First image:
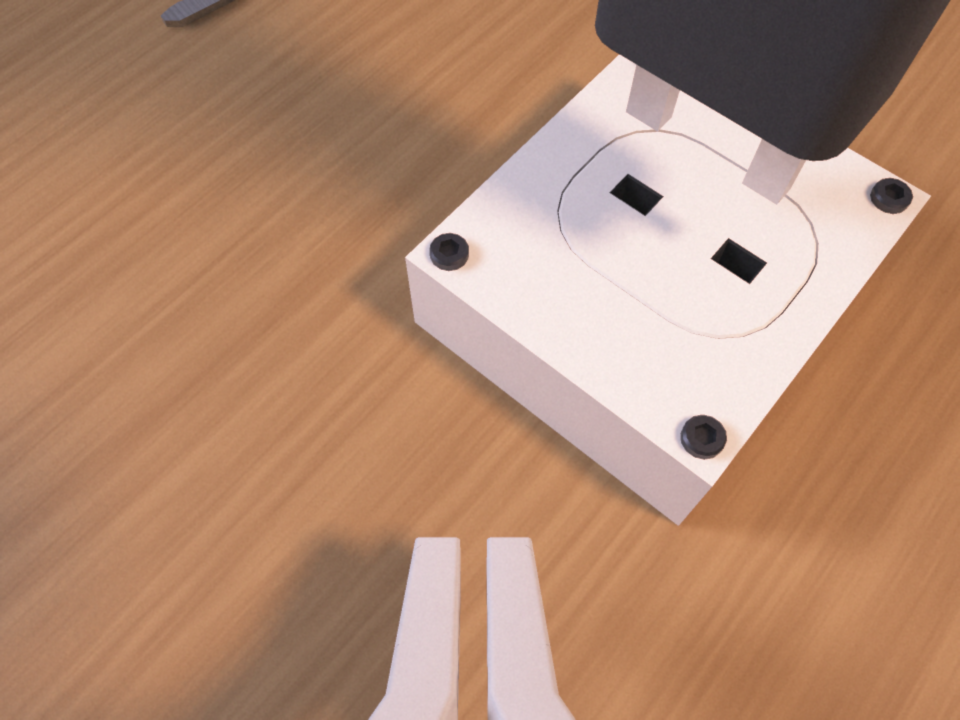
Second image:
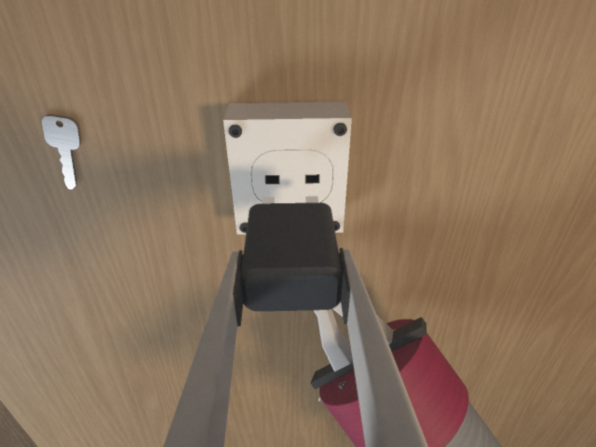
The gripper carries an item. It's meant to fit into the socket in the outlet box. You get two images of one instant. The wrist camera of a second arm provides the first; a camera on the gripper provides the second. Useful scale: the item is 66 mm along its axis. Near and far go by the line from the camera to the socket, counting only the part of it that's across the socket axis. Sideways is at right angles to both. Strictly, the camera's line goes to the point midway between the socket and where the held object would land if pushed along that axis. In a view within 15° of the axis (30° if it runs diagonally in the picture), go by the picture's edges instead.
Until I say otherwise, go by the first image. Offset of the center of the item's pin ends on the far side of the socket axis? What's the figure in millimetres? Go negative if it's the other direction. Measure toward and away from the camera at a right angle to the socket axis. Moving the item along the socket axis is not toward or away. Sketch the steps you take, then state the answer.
The first image: tip at (705, 151), socket at (686, 226)
The second image: tip at (290, 199), socket at (292, 179)
Let g be the gap along the axis, d the offset away from the first image's camera, and s the offset to the right in the first image
s ≈ -1.6 mm
In the first image it looks 11.9 mm out along the axis: 0.61 g + 0.79 d + 0.01 s = 11.9
In the second image it looks 10.1 mm out along the axis: 0.5 g - 0.83 d - 0.25 s = 10.1
Solving: g = 19.5 mm, d = 0.0 mm
Final answer: 0.0
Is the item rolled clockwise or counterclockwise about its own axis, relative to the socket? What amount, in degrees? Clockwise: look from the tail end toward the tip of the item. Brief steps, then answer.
Across its tip, its midline runs from (632, 107) to (782, 199)
Matched to the socket, that would run from (632, 107) to (782, 199)
So it's rolled about 0°
Final answer: 0 degrees
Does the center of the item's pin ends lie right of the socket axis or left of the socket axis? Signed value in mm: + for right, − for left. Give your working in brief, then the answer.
Tip at (705, 151), socket at (686, 226)
Gap along the axis ≈ 19.4 mm
Pushed straight in, it lands at (678, 223)
Its miss has a component of 8.9 px left
Scale that way ≈ 5.67 px/mm
Offset = 8.9 / 5.67 = 1.6 mm
Final answer: -1.6
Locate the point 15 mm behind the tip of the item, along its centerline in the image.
(731, 81)
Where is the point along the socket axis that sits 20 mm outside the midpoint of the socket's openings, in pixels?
(715, 152)
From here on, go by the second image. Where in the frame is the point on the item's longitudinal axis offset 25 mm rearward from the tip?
(290, 228)
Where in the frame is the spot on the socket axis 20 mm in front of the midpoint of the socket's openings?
(293, 199)
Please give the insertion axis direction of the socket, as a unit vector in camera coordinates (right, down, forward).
[-0.02, -0.58, 0.81]
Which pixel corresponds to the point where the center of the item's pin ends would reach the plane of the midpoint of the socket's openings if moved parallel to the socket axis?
(289, 180)
